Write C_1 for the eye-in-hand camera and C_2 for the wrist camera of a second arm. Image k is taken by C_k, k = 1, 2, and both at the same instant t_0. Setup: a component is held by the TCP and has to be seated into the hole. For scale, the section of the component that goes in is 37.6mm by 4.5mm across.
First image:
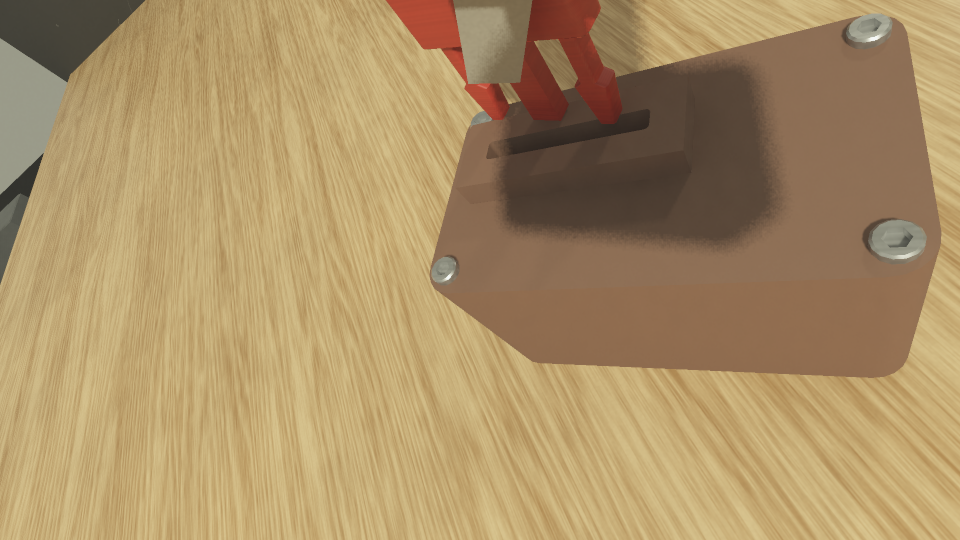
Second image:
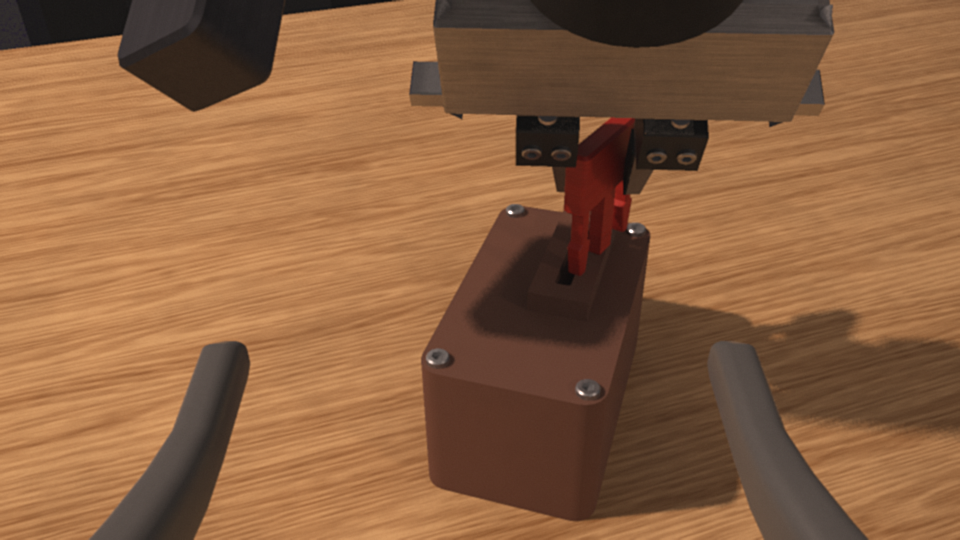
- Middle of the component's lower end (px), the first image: (551, 113)
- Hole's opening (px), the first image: (561, 136)
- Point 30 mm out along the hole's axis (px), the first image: (496, 29)
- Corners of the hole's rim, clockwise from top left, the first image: (489, 142), (650, 108), (648, 128), (485, 159)
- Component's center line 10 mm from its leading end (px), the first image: (533, 82)
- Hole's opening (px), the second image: (575, 251)
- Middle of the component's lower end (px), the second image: (598, 248)
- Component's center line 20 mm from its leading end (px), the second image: (603, 196)
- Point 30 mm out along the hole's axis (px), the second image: (580, 171)
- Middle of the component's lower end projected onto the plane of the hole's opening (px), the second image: (598, 249)
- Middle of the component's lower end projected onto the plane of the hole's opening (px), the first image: (552, 114)
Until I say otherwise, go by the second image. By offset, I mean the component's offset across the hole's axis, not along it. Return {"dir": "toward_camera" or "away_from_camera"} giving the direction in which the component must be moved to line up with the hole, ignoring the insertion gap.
{"dir": "toward_camera"}
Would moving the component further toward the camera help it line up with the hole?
Yes
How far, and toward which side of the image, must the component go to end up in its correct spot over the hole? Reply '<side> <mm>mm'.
left 7.6mm
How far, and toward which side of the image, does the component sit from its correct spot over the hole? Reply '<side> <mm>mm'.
right 7.6mm
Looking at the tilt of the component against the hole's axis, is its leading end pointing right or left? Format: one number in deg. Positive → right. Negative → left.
0
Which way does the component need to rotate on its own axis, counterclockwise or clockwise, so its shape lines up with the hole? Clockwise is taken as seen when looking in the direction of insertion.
Counterclockwise
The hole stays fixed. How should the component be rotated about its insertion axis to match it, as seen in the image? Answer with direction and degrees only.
counterclockwise 17 degrees
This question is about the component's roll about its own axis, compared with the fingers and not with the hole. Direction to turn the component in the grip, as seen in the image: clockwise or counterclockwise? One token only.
counterclockwise
